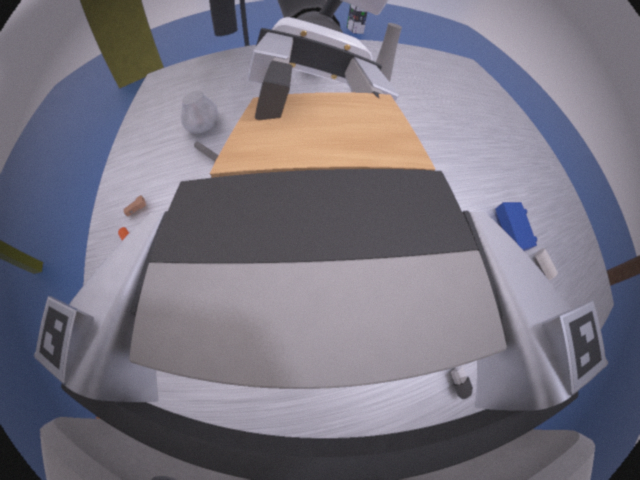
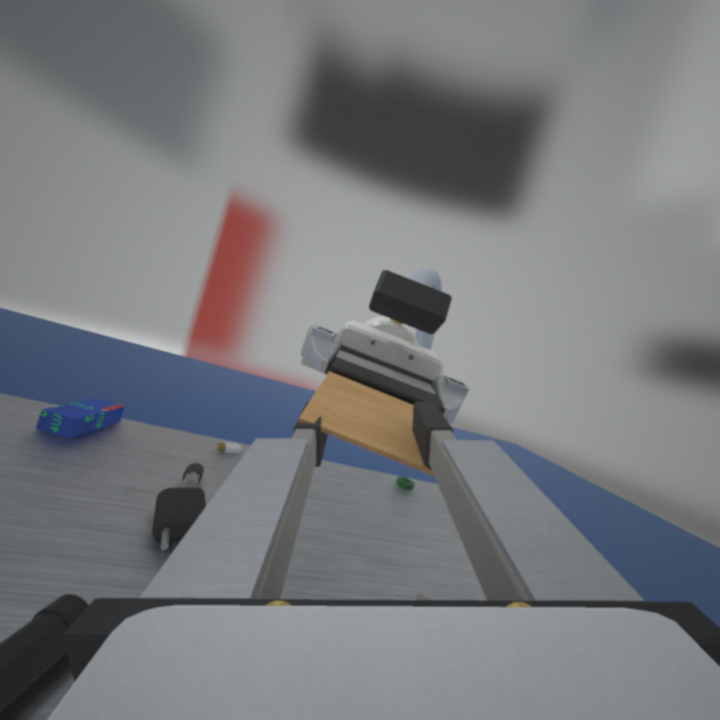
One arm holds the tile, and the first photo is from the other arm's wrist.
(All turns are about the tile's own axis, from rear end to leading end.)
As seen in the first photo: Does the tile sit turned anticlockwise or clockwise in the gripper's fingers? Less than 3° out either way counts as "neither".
anticlockwise
